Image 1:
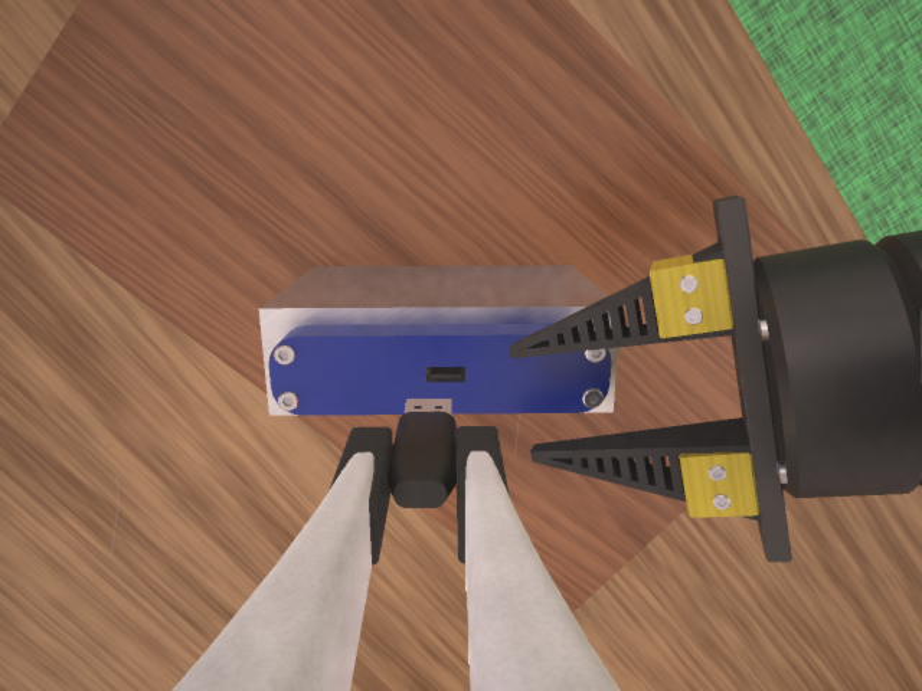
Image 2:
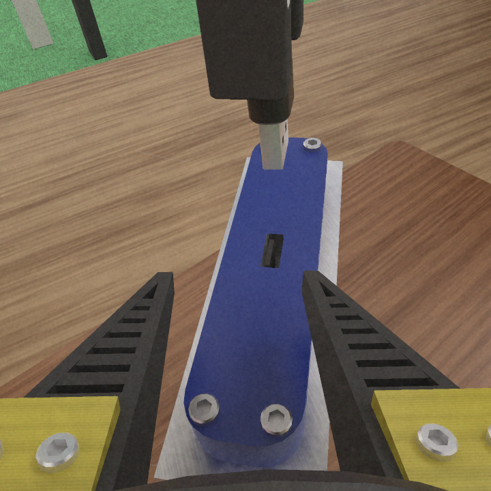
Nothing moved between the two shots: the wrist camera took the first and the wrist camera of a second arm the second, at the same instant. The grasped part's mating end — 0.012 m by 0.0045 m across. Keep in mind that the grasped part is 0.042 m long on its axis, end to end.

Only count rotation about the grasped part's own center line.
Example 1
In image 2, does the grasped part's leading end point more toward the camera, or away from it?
away

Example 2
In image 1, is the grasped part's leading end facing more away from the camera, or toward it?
away
